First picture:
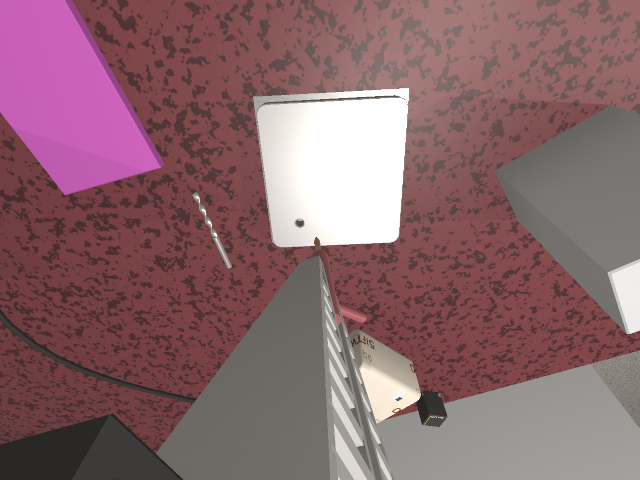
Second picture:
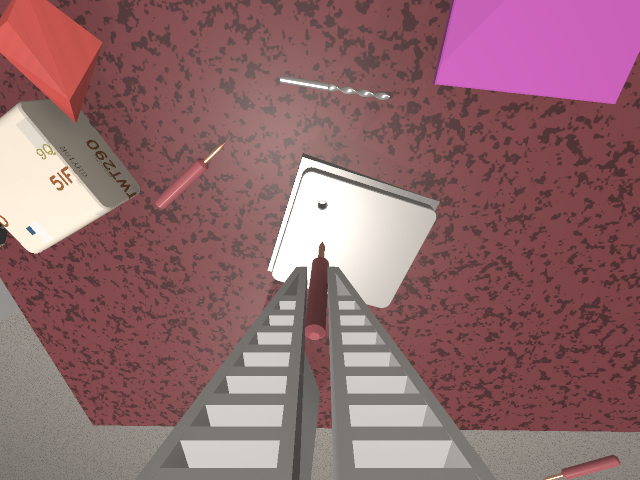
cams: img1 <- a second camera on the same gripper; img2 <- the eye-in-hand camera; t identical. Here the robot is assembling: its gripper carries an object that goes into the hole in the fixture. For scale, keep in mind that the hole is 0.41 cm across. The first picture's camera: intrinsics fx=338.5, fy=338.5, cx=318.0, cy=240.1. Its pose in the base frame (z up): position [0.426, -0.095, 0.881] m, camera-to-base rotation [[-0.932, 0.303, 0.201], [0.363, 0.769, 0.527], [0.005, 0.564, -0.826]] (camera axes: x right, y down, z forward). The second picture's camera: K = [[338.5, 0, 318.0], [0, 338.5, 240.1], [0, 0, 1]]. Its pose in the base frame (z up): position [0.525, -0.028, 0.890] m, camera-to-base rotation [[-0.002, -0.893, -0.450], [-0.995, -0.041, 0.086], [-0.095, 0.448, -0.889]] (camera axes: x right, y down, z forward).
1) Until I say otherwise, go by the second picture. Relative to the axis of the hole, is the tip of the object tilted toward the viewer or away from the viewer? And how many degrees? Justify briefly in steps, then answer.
If it were straight, the object would be seen about 29° from end-on
It's seen about 33° from end-on
Its rear end leans 33 - 29 = 4° away from the viewer, so its tip points toward the viewer
Final answer: Toward, 4 deg
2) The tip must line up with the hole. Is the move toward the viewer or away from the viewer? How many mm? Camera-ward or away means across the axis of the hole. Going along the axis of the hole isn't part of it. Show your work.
The second picture: tip at (322, 241), hole at (322, 205)
The first picture: tip at (316, 237), hole at (299, 223)
Let g be the gap along the axis, d the offset away from the second picture's camera, and s the offset to the right in the second picture
s ≈ -0.4 mm
In the second picture it looks 16.3 mm out along the axis: 0.38 g + 0.92 d = 16.3
In the first picture it looks 5.3 mm out along the axis: 0.44 g - 0.45 d - 0.78 s = 5.3
Solving: g = 20.7 mm, d = 9.2 mm
Final answer: Toward, 9.2 mm
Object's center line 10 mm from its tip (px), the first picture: (318, 248)
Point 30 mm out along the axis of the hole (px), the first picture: (296, 253)
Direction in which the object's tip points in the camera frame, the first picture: [-0.09, -0.50, 0.86]
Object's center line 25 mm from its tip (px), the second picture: (319, 276)
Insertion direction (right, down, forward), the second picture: [0.00, -0.48, 0.88]
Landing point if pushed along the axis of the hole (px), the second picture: (322, 222)
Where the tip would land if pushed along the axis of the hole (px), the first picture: (316, 217)
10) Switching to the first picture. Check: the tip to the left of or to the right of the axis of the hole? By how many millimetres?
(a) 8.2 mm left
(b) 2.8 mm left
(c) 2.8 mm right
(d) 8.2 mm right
d
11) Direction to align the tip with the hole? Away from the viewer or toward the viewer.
Away
